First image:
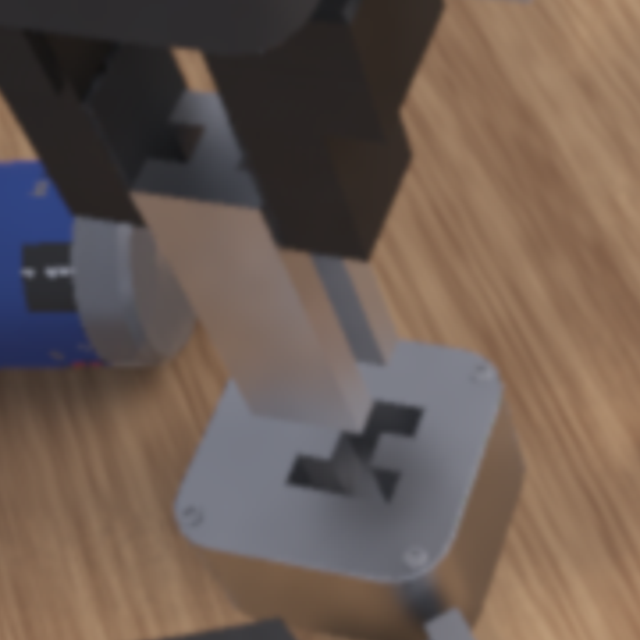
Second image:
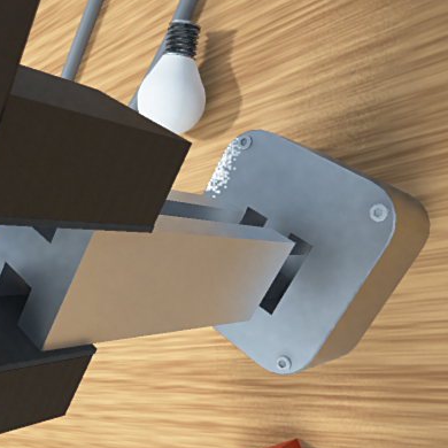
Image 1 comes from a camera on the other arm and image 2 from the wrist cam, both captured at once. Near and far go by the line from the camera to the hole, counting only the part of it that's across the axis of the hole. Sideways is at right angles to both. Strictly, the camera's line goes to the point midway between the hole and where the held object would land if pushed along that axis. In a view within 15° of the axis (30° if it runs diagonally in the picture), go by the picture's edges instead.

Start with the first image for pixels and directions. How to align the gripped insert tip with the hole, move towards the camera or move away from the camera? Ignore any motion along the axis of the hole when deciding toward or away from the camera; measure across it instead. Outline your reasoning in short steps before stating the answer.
The first image: tip at [326, 375], hole at [355, 445]
The second image: tip at [236, 258], hole at [259, 259]
Let g be the gap along the axis, d the offset away from the first image's camera, and s the offset to the right in the first image
s ≈ 0.4 mm
In the first image it looks 14.3 mm out along the axis: 0.55 g + 0.83 d = 14.3
In the second image it looks 5.4 mm out along the axis: 0.46 g - 0.88 d - 0.13 s = 5.4
Solving: g = 19.8 mm, d = 4.1 mm
Answer: towards
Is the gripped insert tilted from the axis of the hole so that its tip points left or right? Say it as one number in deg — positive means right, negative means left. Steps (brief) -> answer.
Tip at [326, 375]
50 mm back along its center line: [249, 209]
If it were straight, that would be at [252, 210]
The difference has a component of 2.4 px left
At about 6.24 px/mm, that's 2.4 / 6.24 = 0.4 mm
Its back end leans asin(0.4 / 50) = 0° that way
Answer: 0
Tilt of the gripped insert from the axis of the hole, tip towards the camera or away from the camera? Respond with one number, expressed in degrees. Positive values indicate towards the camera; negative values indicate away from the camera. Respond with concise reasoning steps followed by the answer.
If it were straight, the gripped insert would be seen about 36° from end-on
It's seen about 37° from end-on
Its back end leans 37 - 36 = 1° away from the camera, so its tip points towards the camera
Answer: 1
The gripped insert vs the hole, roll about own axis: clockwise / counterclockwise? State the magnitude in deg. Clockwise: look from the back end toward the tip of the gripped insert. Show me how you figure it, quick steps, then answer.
Across its tip, its midline runs from [273, 367] to [380, 384]
Matched to the hole, that would run from [273, 367] to [380, 384]
So it's rolled about 0°
Answer: 0°
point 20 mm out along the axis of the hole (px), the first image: [331, 391]
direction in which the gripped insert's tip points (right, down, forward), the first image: [0.09, 0.59, 0.80]
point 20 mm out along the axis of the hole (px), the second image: [221, 259]
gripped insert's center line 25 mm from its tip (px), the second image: [177, 257]
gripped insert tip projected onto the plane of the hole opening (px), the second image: [273, 259]
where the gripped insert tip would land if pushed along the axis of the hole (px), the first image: [350, 429]
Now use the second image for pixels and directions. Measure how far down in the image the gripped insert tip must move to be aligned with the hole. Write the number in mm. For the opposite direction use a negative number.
0.3
